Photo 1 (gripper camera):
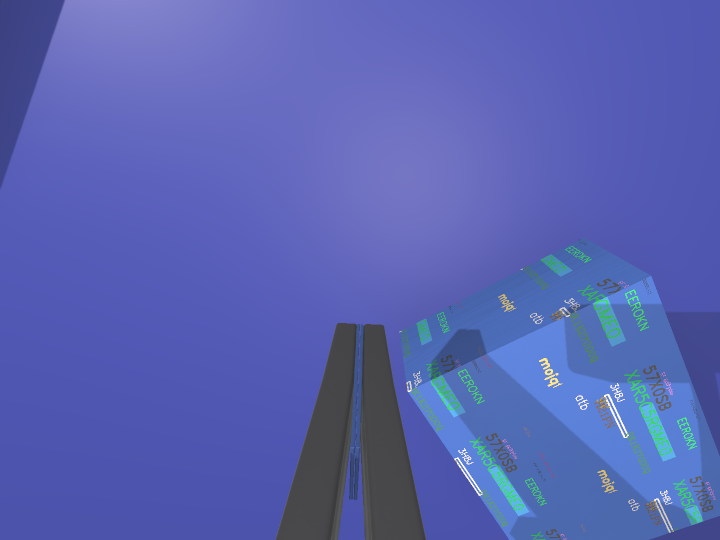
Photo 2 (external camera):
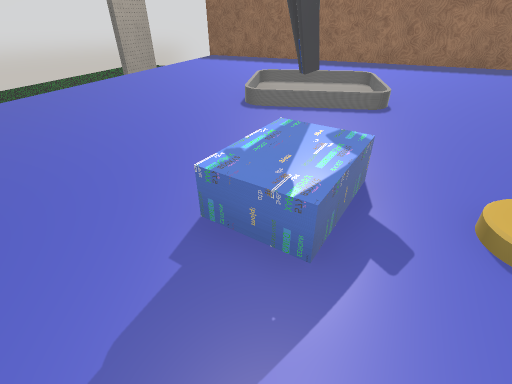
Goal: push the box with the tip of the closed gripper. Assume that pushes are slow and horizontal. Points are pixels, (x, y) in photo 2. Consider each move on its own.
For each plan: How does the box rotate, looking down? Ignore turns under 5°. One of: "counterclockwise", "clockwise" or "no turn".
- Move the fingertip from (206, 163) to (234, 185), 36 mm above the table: counterclockwise
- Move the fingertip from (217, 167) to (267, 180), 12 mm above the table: no turn
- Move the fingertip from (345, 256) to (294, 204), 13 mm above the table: clockwise
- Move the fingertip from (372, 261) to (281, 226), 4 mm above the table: clockwise
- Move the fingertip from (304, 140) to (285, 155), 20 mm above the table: counterclockwise
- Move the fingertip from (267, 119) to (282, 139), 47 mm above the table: clockwise
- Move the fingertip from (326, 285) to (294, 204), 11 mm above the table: no turn
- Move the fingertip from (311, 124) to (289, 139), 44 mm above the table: counterclockwise
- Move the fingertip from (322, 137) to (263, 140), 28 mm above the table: counterclockwise
